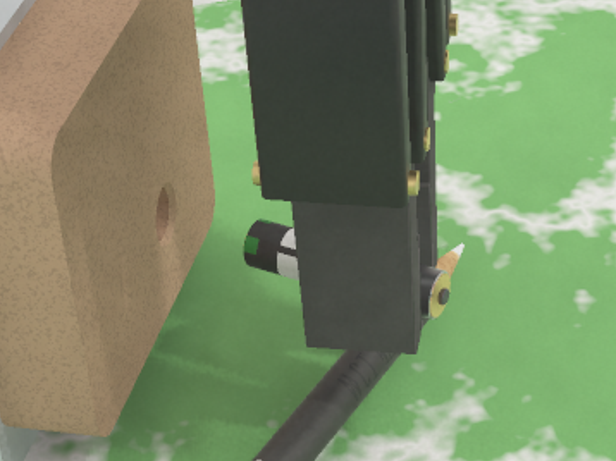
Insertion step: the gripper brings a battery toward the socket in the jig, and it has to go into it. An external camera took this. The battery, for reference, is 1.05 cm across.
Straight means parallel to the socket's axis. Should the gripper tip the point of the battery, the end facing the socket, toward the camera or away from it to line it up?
Toward the camera
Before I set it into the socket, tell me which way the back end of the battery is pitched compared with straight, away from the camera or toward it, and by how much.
Toward the camera by 12°
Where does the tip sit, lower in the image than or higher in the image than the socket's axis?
lower
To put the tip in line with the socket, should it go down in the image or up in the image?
up
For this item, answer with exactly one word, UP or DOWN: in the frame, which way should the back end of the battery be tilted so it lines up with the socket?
UP
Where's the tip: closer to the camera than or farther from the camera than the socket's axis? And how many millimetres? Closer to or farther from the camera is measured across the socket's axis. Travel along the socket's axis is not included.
closer, 7.3 mm
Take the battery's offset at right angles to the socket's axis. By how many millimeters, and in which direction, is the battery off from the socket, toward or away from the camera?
7.3 mm toward the camera
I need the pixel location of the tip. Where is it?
(254, 242)
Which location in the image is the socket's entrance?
(166, 214)
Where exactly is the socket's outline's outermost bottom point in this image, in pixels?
(164, 241)
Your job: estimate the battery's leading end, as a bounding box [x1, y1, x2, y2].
[242, 219, 266, 265]
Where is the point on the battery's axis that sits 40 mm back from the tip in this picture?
(423, 290)
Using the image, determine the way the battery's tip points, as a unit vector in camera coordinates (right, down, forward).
[-0.92, -0.29, 0.26]
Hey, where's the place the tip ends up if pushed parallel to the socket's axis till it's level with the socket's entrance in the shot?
(154, 232)
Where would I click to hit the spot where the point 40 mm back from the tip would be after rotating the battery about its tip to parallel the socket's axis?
(438, 260)
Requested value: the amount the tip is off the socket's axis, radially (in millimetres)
8.3 mm
